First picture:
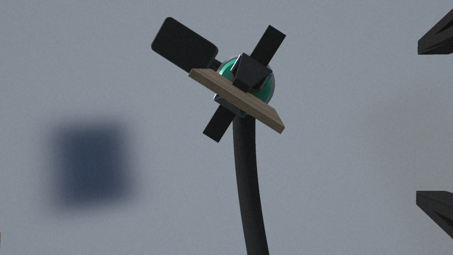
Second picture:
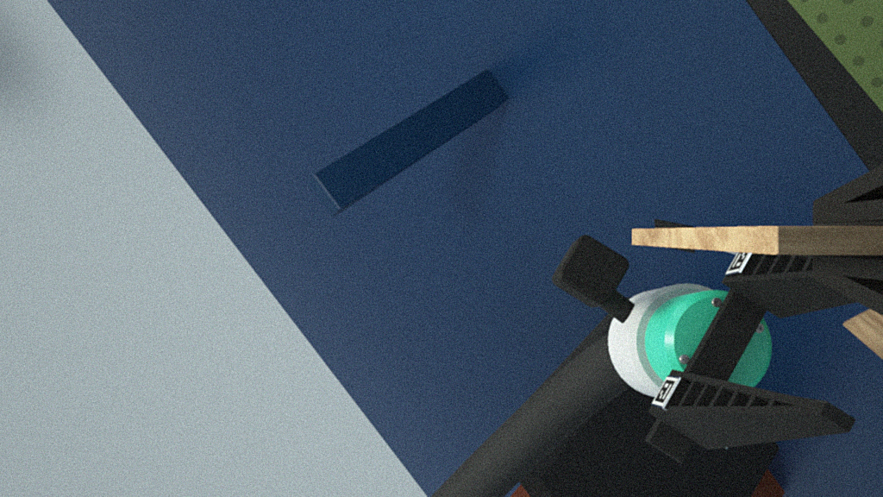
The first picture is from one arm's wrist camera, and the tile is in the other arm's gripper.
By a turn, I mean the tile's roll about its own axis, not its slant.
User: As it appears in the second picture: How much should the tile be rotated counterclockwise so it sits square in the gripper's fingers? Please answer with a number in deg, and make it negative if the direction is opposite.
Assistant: 0

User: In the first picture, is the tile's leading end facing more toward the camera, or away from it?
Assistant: Toward

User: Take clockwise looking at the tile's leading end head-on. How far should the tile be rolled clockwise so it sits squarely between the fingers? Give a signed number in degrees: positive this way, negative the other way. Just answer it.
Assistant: 0
